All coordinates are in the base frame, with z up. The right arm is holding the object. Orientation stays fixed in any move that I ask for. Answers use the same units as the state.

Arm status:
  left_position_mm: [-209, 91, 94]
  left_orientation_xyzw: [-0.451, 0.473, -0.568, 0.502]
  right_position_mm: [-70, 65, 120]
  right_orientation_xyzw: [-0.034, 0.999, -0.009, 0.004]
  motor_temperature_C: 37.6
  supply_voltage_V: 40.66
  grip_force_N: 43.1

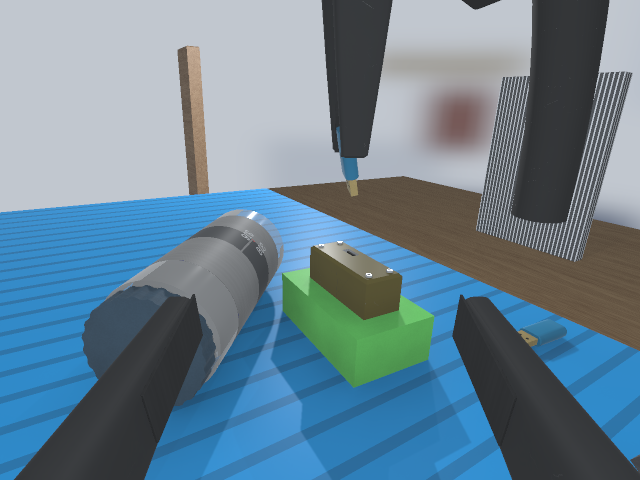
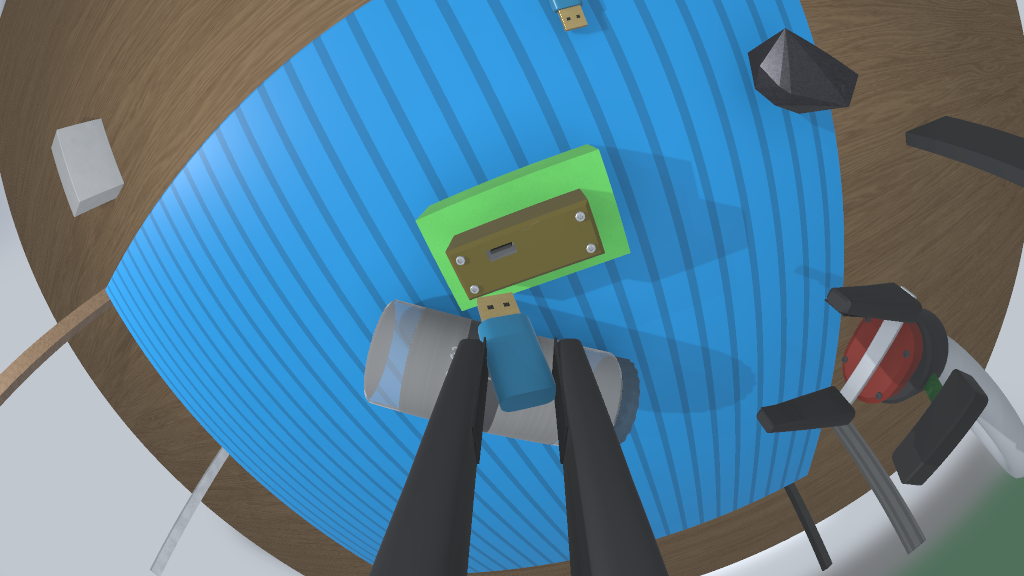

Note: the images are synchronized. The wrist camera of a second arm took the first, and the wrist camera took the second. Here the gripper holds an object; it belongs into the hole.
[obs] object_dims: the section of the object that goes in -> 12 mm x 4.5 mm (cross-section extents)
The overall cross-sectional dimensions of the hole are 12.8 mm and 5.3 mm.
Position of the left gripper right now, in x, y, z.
[-209, 91, 94]
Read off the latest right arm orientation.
[-0.034, 0.999, -0.009, 0.004]
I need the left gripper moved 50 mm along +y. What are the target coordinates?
[-209, 141, 94]
